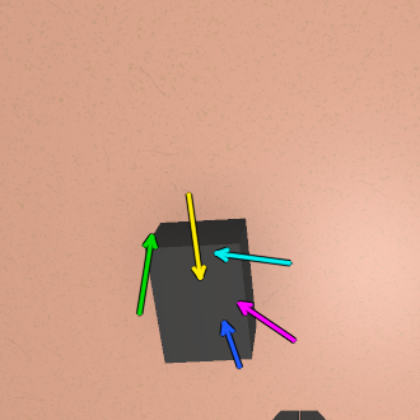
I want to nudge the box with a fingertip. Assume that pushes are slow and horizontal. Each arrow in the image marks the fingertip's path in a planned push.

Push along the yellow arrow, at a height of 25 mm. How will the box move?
It slides along with almost no turn.

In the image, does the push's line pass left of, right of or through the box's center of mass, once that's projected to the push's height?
Through it

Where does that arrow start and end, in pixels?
From [188, 194] to [200, 277]
